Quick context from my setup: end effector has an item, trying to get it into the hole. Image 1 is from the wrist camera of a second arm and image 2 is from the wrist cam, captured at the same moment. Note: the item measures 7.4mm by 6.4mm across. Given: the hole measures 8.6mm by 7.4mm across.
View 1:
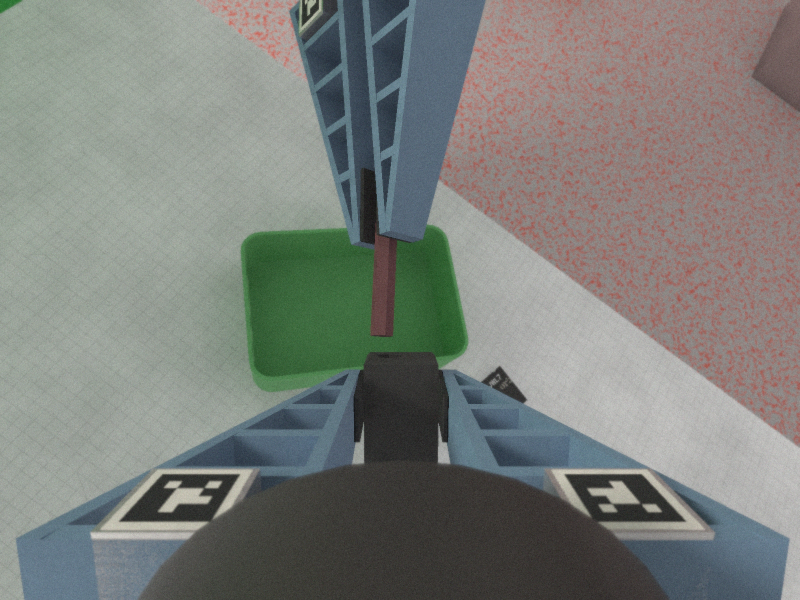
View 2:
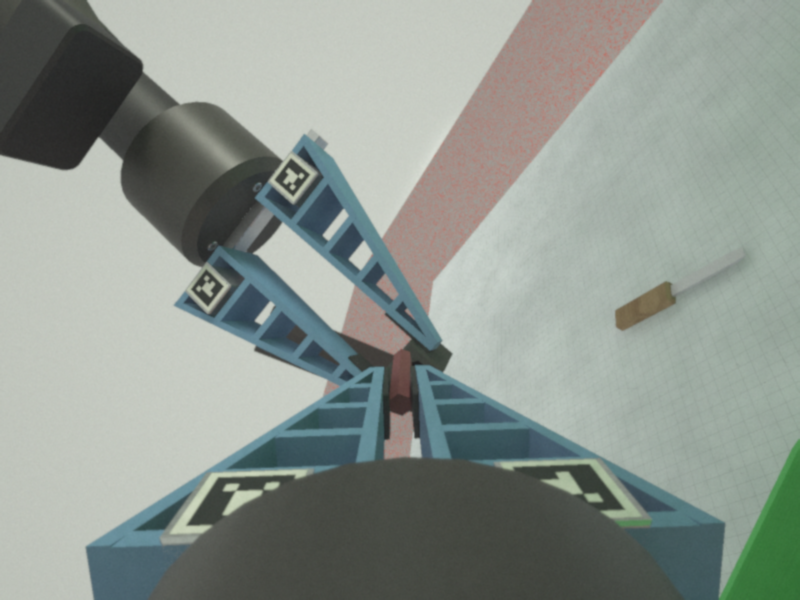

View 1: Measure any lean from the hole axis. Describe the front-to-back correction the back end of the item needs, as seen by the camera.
Leaning toward the camera
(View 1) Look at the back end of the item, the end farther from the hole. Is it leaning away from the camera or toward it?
Away
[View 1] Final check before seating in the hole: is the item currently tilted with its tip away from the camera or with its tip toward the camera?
It is tilted with its tip 13° toward the camera.
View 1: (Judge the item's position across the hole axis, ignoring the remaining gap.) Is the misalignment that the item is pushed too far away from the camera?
No
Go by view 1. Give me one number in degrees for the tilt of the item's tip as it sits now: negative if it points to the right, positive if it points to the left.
+3°
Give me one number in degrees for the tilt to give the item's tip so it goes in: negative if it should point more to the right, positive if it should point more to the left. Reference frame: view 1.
-3°
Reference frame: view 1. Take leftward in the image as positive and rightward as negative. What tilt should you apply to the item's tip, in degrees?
-3°
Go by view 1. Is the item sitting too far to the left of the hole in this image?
Yes
